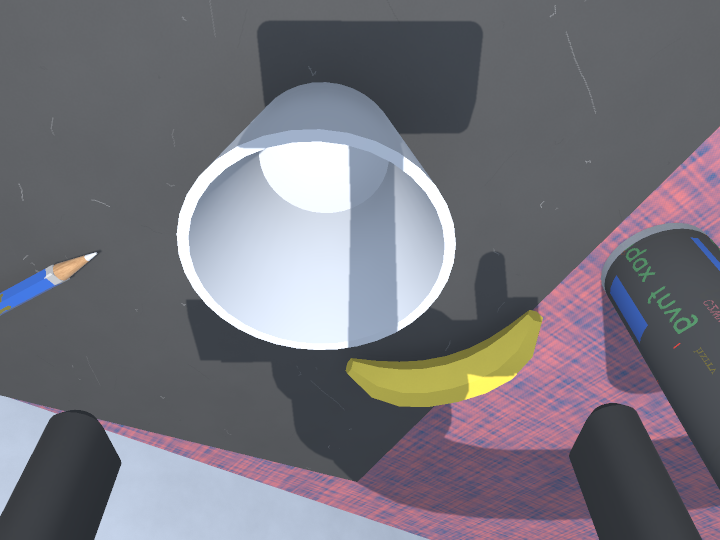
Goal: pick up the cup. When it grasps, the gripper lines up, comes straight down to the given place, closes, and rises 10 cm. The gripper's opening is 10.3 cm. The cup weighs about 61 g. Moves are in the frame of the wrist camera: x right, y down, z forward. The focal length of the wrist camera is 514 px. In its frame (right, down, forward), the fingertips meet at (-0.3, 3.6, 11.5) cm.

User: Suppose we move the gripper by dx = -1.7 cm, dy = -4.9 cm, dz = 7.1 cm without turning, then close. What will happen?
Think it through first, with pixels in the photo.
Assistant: Open fingertips: (161, 236) and (446, 235)
Their height above the table: 4.7 cm
Way in: clear.
The fingers overlap it by 2.4 cm from their tips.
Width at the pads: 8.5 cm
Once gripped, the pads press on it head-on.
Weight: about 61 g
Center of mass: (322, 194), 0.8 cm horizontally from the middle of where it's gripped
The pads can hold that.
Answer: It's held firmly, and lifts cleanly.

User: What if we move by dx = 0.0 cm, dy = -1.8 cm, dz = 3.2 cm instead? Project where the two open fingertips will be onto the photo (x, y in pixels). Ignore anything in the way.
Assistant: (169, 334) and (527, 331)
